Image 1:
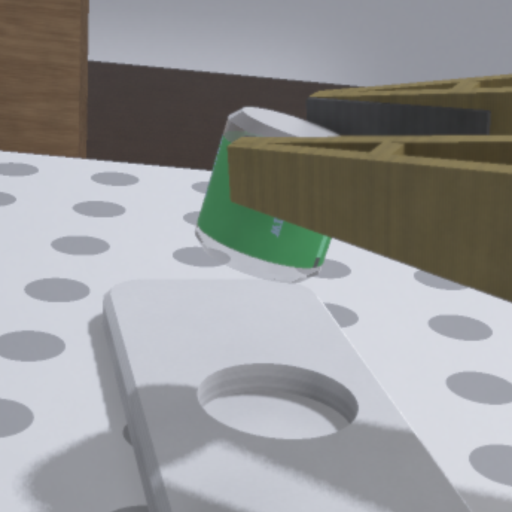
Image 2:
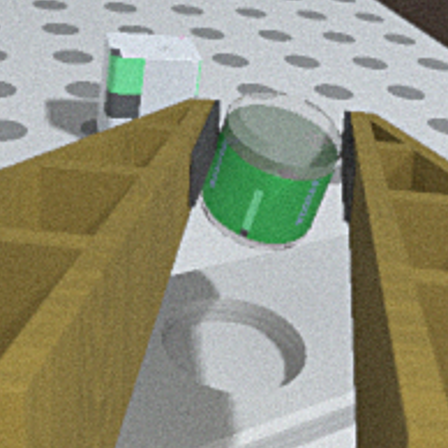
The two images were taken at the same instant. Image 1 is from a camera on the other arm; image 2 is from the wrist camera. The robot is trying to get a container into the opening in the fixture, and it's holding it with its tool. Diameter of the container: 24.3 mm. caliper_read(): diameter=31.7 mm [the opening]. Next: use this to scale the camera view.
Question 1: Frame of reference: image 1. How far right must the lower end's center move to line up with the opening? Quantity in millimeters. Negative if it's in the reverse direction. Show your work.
Lower end at (254, 260), opening at (278, 398)
Gap along the axis ≈ 26.9 mm
Pushed straight in, it lands at (242, 389)
Its miss has a component of 36.6 px left
Scale that way ≈ 5.1 px/mm
Offset = 36.6 / 5.1 = 7.2 mm
Answer: 7.2
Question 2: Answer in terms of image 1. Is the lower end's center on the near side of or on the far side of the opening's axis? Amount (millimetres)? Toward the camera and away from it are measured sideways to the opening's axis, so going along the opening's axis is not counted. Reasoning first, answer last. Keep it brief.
Image 1: lower end at (254, 260), opening at (278, 398)
Image 2: lower end at (252, 216), opening at (234, 342)
Let g be the gap along the axis, d the offset away from image 1's camera, and s the offset to the right in image 1
s ≈ -7.2 mm
In image 1 it looks 25.0 mm out along the axis: 0.89 g + 0.46 d + 0.01 s = 25.0
In image 2 it looks -0.7 mm across the axis (right is positive): 0.92 d + 0.4 s = -0.7
Solving: g = 26.9 mm, d = 2.4 mm
Answer: far side, 2.4 mm
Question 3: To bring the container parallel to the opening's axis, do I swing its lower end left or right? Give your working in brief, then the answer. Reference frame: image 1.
Lower end at (254, 260)
20 mm back along its center line: (287, 156)
If it were straight, that would be at (264, 153)
The difference has a component of 23.5 px right
At about 5.63 px/mm, that's 23.5 / 5.63 = 4.2 mm
Its top leans asin(4.2 / 20) = 12° that way, so its lower end points left
Answer: right
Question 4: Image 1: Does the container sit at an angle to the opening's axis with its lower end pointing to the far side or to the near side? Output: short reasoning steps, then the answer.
If it were straight, the container would be seen about 70° from end-on
It's seen about 74° from end-on
Its top leans 74 - 70 = 4° to the far side, so its lower end points to the near side
Answer: near side
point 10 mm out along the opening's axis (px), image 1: (283, 352)
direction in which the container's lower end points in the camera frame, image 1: [-0.30, 0.87, 0.39]
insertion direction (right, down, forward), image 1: [-0.09, 0.88, 0.46]
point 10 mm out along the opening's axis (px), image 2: (241, 303)
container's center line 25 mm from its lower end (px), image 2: (287, 122)
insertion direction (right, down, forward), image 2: [-0.14, 0.92, 0.36]
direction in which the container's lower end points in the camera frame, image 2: [-0.26, 0.82, 0.52]
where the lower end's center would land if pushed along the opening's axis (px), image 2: (234, 320)
